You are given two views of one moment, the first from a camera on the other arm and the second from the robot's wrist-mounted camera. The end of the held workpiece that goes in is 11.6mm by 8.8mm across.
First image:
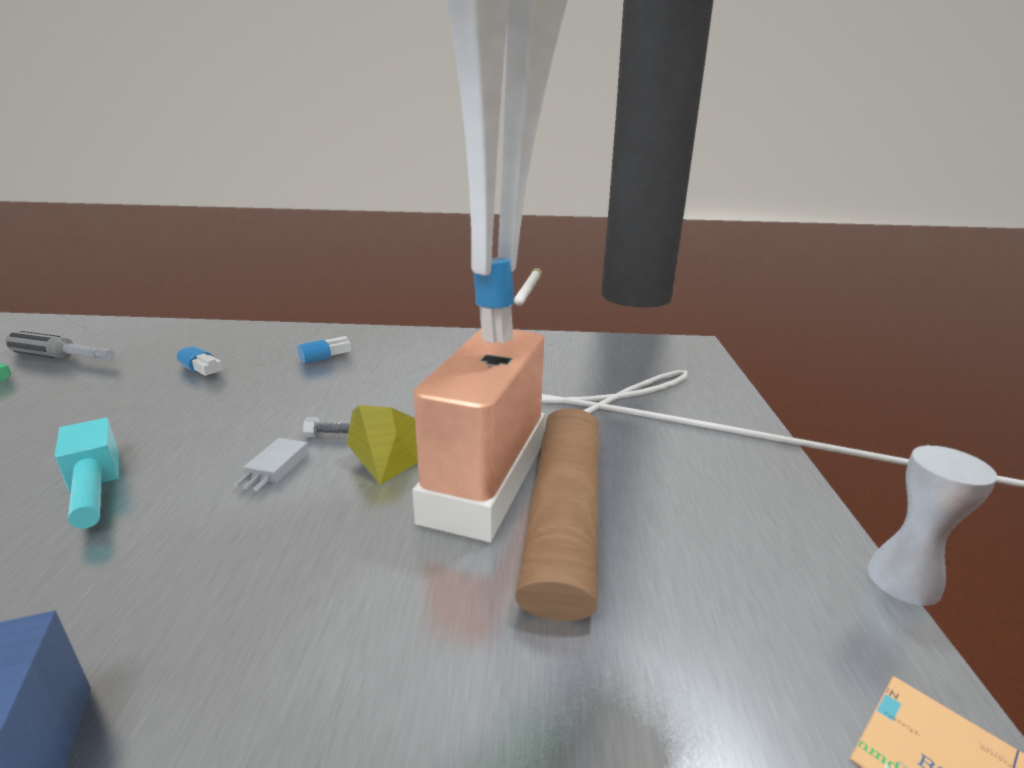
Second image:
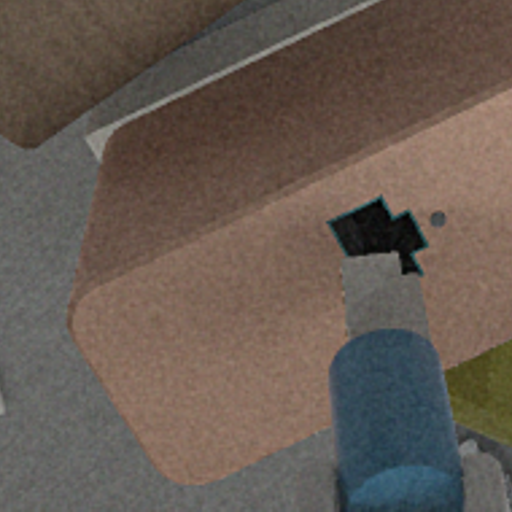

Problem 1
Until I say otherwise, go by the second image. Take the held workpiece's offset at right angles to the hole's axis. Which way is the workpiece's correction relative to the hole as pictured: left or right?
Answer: Right
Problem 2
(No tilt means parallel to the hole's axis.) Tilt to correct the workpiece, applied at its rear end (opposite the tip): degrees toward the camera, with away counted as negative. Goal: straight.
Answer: 6°
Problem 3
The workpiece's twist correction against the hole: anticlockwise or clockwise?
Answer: The twist correction is anticlockwise.
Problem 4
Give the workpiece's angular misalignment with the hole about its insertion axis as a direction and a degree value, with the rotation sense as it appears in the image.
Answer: clockwise 21 deg
